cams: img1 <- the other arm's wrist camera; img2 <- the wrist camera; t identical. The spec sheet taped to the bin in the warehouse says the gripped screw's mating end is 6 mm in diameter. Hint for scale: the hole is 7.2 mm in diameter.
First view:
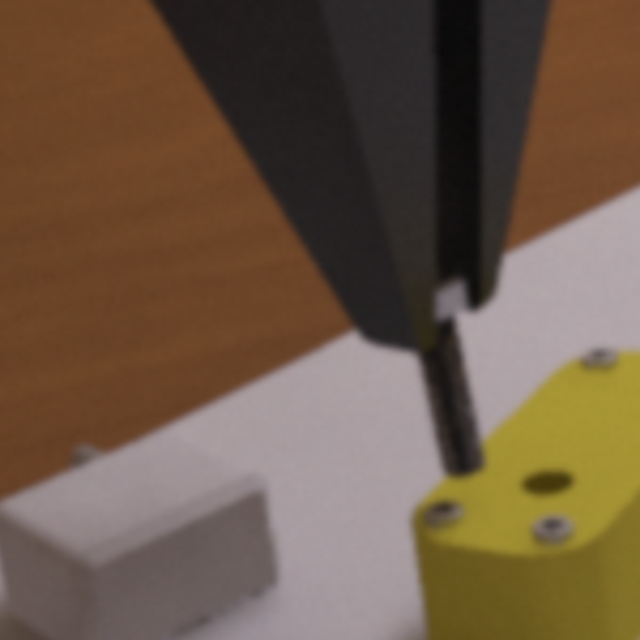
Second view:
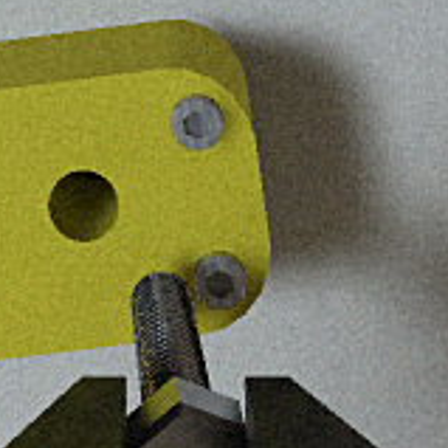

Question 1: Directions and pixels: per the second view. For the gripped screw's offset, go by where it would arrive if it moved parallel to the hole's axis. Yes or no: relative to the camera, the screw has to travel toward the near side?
Yes
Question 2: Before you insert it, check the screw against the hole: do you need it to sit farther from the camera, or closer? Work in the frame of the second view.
Closer
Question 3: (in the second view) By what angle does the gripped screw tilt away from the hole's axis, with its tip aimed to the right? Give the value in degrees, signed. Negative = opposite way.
-6
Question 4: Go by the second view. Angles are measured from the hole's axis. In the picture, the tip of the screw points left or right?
left
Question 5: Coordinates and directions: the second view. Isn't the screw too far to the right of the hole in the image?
Yes
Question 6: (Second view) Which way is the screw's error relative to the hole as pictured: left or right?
Right
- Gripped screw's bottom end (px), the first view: [464, 467]
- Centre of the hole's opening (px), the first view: [547, 482]
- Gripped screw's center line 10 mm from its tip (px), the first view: [450, 401]
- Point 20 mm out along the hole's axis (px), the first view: [531, 343]
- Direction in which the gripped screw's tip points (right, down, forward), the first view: [0.17, 0.85, 0.49]
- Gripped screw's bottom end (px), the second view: [160, 300]
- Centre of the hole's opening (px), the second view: [83, 206]
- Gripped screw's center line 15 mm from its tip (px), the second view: [174, 383]
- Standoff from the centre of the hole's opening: 5 mm
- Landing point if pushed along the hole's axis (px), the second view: [161, 279]
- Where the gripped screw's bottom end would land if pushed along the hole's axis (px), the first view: [468, 498]
